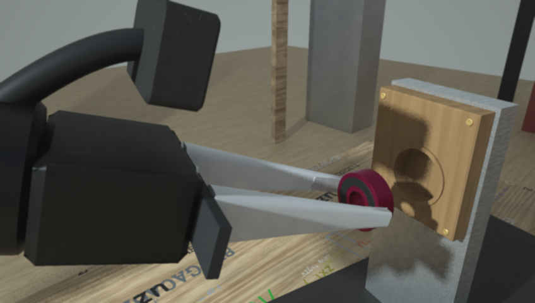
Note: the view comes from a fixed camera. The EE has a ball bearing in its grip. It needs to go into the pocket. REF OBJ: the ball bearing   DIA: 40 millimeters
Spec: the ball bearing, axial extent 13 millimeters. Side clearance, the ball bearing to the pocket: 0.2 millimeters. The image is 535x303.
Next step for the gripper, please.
Move the ball bearing 4.9 mm toward the top of the picture. Then push it straight in.
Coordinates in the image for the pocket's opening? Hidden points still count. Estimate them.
[415, 175]
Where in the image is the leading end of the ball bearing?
[371, 197]
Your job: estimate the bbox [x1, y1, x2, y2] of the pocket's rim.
[393, 148, 439, 202]
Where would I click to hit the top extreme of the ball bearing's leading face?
[360, 169]
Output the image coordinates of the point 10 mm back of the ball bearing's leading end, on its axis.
[360, 201]
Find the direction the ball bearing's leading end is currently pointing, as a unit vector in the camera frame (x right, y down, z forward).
[0.86, -0.19, 0.47]
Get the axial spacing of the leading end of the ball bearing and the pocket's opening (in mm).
45.9 mm
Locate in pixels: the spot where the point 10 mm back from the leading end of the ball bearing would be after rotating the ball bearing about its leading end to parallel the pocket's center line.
[360, 201]
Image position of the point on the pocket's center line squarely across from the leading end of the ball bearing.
[368, 190]
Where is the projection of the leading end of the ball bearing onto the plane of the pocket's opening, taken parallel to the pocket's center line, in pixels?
[418, 181]
